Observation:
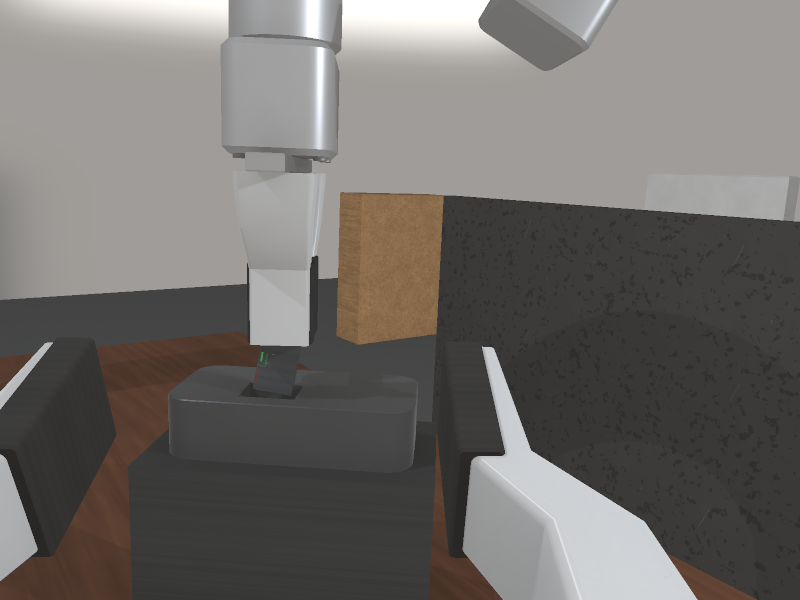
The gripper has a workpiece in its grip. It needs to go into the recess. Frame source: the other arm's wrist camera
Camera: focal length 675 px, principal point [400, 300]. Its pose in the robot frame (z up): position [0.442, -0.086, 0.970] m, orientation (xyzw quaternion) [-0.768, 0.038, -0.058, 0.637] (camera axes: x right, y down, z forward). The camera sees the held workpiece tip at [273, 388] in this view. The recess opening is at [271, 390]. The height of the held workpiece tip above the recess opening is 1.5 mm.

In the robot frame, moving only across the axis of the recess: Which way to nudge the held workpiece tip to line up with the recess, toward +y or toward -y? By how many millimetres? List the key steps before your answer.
Move to the right ≈ -0.8 mm, along [1.00, 0.05, 0.00]
Move away from the viewer ≈ 1.8 mm, along [-0.05, 1.00, 0.00]
y: -0.8 × 0.05 + 1.8 × 1.0 = 1.8 mm
Answer: 1.8 mm +y

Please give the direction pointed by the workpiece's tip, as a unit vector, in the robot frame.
[-0.16, 0.04, -0.99]

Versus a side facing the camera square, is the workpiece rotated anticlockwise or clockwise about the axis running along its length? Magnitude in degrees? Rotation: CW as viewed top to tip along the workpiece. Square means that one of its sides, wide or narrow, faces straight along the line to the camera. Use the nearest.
4° clockwise

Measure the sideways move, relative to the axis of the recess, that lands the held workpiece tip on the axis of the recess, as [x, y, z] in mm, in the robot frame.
[-0.9, 1.8, 0.0]

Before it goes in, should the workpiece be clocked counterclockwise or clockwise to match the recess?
clockwise

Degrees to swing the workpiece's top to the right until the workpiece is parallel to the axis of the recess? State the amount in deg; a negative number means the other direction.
-9

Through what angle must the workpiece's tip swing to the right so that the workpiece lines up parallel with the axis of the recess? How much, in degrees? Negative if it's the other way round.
9

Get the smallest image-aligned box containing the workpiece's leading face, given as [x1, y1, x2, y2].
[252, 381, 293, 396]

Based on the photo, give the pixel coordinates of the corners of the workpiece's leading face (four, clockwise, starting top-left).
[256, 381], [293, 387], [290, 396], [252, 389]

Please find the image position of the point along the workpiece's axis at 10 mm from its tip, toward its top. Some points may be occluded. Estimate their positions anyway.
[277, 366]

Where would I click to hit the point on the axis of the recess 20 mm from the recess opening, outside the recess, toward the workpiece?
[271, 344]

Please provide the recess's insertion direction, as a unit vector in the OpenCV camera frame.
[-0.04, 0.98, 0.18]

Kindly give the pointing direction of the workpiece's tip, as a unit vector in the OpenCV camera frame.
[-0.21, 0.96, 0.19]

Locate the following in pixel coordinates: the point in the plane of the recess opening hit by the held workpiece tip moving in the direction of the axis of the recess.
[273, 392]

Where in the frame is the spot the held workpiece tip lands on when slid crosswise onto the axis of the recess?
[271, 387]

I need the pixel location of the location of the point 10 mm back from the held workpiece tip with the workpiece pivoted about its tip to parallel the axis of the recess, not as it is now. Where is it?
[273, 365]
